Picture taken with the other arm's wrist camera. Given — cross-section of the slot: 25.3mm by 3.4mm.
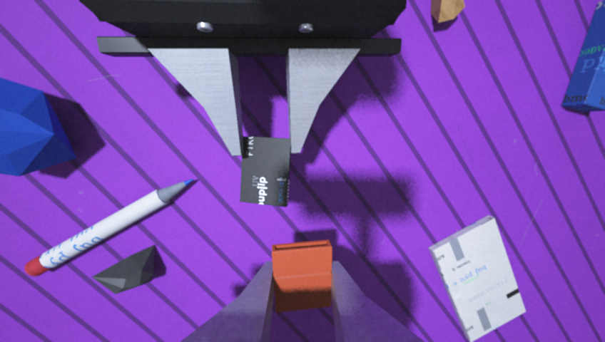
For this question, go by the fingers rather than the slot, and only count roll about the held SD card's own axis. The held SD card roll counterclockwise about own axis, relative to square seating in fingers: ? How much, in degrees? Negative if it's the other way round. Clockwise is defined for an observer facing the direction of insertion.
-20

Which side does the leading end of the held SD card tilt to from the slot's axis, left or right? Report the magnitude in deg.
6 degrees left

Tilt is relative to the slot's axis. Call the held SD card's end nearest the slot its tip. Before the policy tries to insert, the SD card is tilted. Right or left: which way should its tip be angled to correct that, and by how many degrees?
Right, 6 degrees

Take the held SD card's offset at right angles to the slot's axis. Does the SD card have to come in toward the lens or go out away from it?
in

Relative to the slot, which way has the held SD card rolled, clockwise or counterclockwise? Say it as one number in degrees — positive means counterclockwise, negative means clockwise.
-21

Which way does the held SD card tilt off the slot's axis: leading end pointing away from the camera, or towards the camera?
Towards

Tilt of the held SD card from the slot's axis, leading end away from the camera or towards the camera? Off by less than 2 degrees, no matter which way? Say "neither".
Towards
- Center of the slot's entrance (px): (301, 245)
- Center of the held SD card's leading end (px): (263, 204)
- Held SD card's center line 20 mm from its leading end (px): (265, 162)
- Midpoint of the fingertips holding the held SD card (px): (266, 152)
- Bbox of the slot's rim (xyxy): [275, 241, 328, 249]
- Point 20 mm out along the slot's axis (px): (300, 207)
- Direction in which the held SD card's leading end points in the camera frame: [-0.06, 1.00, 0.06]
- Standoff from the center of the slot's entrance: 0.0190 m
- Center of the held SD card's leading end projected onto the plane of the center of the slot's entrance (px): (265, 238)
